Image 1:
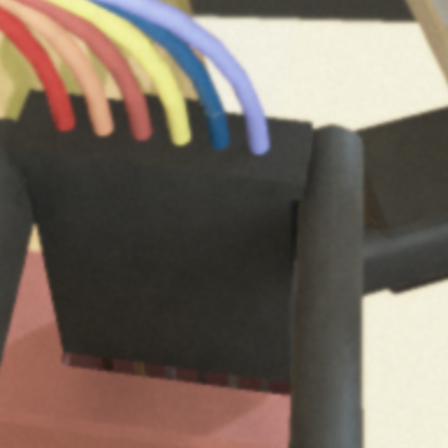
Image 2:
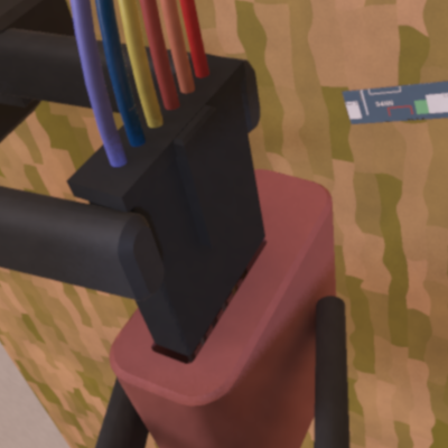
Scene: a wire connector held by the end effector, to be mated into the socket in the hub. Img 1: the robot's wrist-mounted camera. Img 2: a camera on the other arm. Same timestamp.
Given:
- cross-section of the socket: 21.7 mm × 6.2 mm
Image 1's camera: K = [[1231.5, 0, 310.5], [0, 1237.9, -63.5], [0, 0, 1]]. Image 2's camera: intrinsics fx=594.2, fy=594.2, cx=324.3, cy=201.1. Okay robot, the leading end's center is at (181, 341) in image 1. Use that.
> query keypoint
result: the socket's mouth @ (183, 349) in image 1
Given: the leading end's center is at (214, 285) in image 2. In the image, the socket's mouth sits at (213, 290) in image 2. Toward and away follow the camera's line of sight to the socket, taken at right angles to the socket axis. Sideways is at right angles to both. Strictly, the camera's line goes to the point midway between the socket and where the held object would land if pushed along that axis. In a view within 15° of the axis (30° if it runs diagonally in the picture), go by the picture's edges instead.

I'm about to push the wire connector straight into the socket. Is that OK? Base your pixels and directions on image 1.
Yes. It's lined up and straight, so push it straight in.
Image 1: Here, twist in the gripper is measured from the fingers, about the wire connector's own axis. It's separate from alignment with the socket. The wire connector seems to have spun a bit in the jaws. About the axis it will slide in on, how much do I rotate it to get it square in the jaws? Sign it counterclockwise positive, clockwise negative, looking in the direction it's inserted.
6°
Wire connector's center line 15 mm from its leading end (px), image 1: (171, 243)
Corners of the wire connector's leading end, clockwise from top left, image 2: (233, 225), (267, 235), (190, 358), (152, 343)
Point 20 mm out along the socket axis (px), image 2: (182, 184)
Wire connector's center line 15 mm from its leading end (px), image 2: (191, 209)
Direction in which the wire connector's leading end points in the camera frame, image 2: [0.04, 0.70, 0.72]
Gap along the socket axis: 1.0 mm
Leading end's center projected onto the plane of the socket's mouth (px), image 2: (215, 290)
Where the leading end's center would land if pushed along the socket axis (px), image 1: (182, 347)
